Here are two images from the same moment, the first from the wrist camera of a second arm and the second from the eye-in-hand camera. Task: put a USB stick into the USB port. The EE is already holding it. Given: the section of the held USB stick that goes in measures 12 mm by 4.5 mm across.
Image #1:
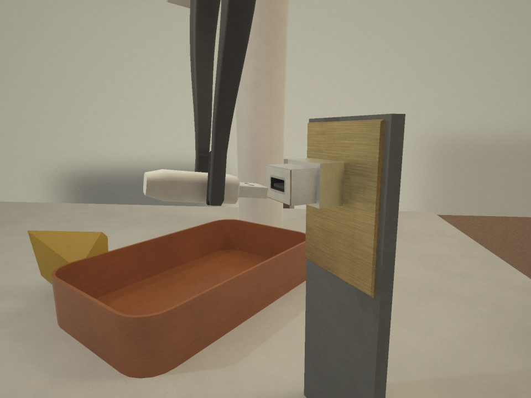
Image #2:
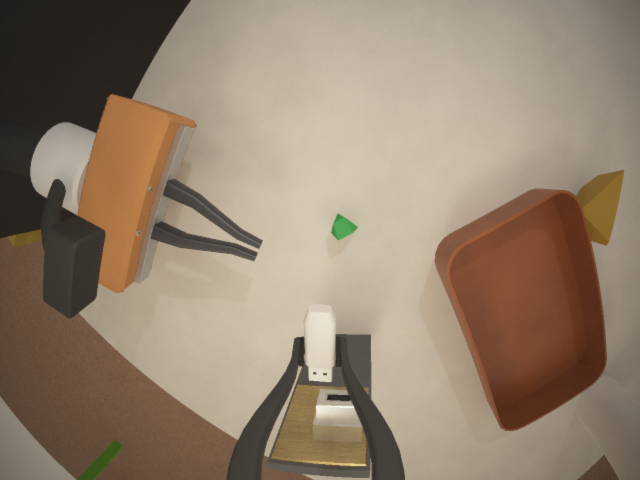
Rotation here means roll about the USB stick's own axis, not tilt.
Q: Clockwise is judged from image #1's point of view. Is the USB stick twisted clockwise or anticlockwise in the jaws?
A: clockwise

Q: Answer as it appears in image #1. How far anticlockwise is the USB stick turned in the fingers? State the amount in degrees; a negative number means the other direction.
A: -7

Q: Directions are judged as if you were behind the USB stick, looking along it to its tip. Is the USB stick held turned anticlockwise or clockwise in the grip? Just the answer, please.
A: clockwise

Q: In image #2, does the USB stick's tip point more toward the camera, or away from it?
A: away
